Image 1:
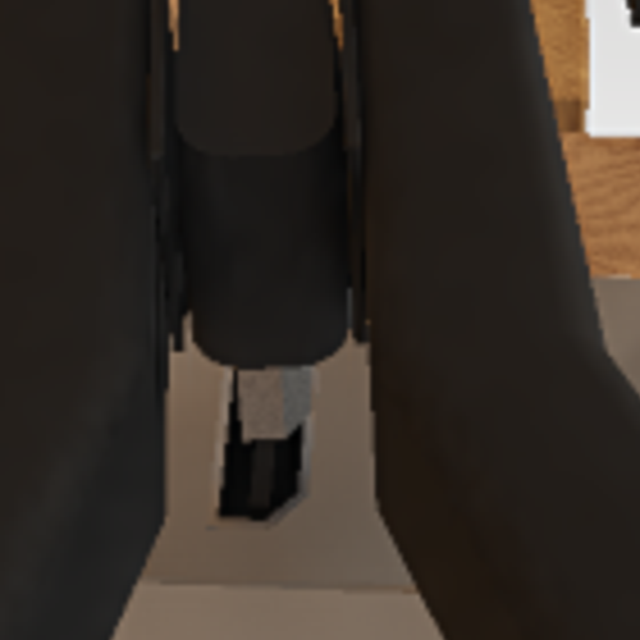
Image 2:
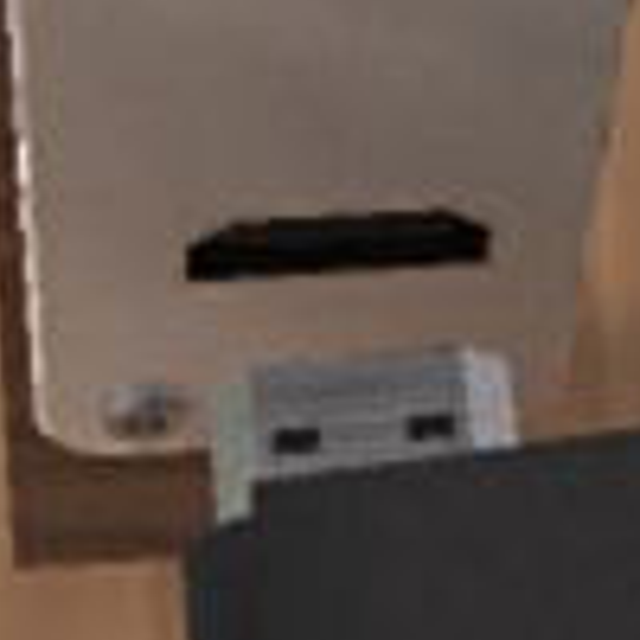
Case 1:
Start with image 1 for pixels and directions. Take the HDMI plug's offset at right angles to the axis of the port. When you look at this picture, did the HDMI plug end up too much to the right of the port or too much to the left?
right

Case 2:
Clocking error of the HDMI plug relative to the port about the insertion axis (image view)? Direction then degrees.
CCW 5 deg
